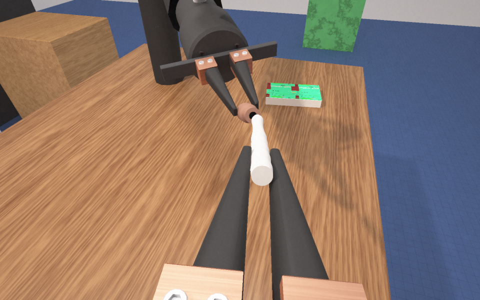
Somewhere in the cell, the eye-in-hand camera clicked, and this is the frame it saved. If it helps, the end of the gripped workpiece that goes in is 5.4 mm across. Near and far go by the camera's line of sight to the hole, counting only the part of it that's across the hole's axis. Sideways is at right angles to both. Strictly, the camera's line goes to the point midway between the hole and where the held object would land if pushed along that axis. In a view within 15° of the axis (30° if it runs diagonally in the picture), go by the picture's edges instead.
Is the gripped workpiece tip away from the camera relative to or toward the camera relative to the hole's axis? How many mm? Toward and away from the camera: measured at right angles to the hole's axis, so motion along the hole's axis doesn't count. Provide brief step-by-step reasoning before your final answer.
Tip at [257, 118], hole at [252, 115]
Gap along the axis ≈ 14.3 mm
Pushed straight in, it lands at [251, 115]
Its miss has a component of 1.4 px toward the camera
Scale that way ≈ 1.32 px/mm
Offset = 1.4 / 1.32 = 1.1 mm
So: Toward, 1.1 mm
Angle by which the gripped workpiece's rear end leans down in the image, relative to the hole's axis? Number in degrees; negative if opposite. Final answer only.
9
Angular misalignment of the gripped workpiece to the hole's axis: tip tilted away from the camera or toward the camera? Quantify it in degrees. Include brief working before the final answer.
Tip at [257, 118]
50 mm back along its center line: [258, 137]
If it were straight, that would be at [286, 132]
The difference has a component of 20.9 px toward the camera
At about 1.85 px/mm, that's 20.9 / 1.85 = 11.3 mm
Its rear end leans asin(11.3 / 50) = 13° that way, so its tip points away from the camera
So: Away, 13°
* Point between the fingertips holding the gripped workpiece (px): [260, 154]
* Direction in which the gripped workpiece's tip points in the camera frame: [0.05, -0.30, 0.95]
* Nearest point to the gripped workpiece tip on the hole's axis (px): [258, 118]
